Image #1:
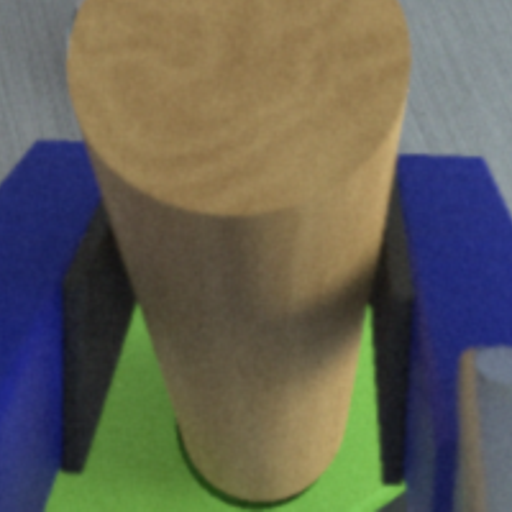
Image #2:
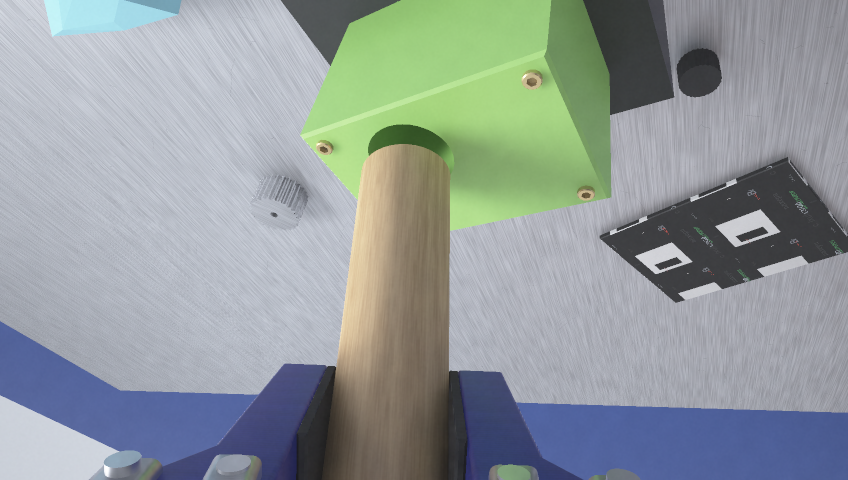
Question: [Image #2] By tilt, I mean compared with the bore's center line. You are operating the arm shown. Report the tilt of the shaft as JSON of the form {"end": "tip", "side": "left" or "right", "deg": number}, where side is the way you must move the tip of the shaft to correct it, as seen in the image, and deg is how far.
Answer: {"end": "tip", "side": "right", "deg": 8.3}

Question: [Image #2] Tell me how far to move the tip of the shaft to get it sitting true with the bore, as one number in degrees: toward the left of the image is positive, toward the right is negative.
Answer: -8.3°
